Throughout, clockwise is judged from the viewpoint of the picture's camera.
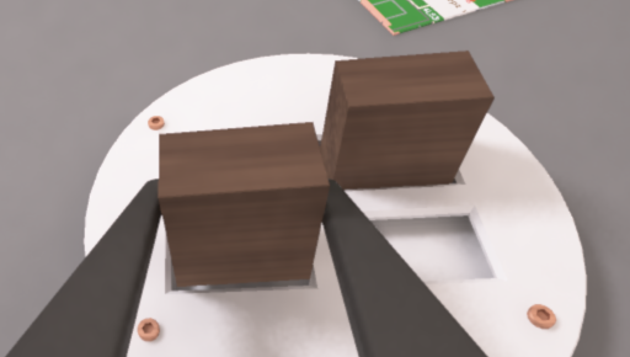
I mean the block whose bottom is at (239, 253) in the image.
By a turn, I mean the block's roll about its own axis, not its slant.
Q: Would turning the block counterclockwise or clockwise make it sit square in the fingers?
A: clockwise
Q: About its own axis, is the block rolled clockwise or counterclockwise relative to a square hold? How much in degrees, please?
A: 5° counterclockwise
